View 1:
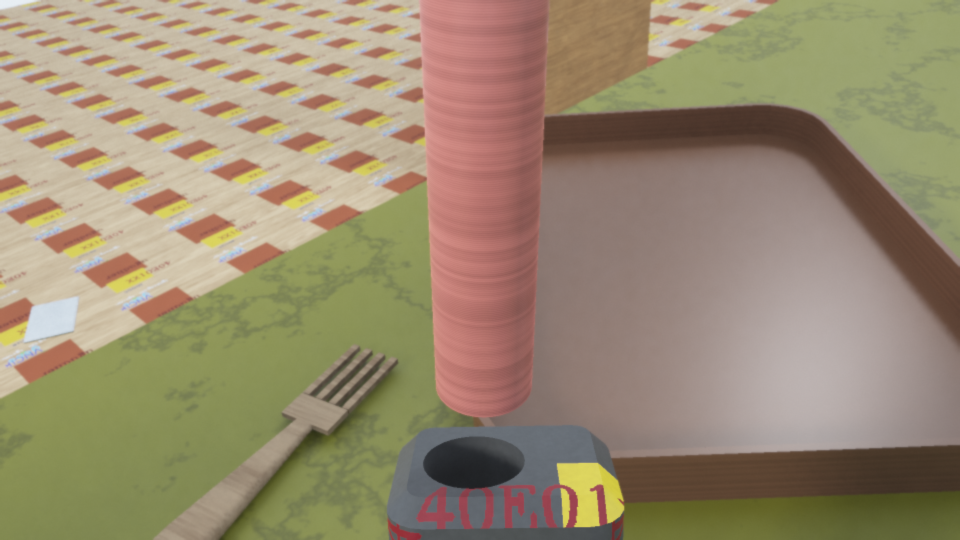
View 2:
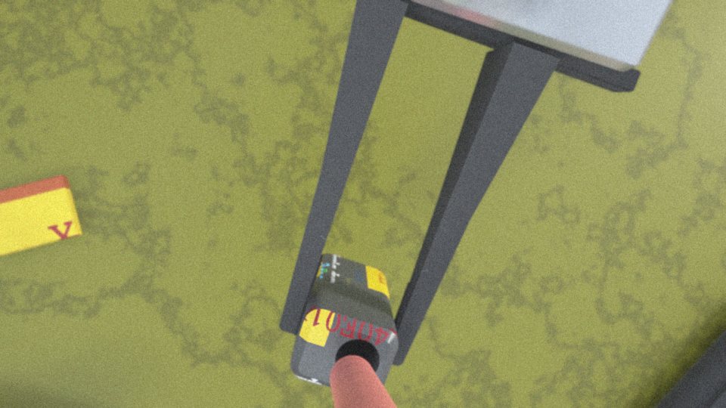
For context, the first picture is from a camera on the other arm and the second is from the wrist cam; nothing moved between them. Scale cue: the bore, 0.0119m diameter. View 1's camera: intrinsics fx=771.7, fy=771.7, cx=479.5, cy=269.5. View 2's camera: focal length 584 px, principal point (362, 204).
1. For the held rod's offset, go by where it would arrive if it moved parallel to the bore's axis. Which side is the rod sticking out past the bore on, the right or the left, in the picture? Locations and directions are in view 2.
left
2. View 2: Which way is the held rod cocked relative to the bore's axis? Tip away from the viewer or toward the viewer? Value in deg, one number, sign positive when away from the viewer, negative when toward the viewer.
16.7
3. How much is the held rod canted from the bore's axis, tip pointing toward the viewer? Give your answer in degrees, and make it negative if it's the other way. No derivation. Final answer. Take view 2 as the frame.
-16.7
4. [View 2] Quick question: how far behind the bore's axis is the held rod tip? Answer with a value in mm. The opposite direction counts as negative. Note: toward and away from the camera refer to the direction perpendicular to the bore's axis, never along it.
0
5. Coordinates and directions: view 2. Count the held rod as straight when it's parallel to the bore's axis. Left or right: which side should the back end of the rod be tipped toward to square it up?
Left
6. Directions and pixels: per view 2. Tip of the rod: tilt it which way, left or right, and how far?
4.2° to the right
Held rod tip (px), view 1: (483, 383)
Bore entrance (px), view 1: (473, 460)
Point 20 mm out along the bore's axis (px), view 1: (468, 298)
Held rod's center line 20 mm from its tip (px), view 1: (484, 232)
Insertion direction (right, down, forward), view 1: [0.03, 0.96, 0.28]
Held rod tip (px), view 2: (351, 377)
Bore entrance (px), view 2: (357, 360)
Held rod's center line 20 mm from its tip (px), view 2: (358, 395)
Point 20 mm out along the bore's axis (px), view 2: (358, 398)
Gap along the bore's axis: 10 mm
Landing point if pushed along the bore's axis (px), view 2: (351, 360)
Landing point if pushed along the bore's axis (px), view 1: (486, 457)
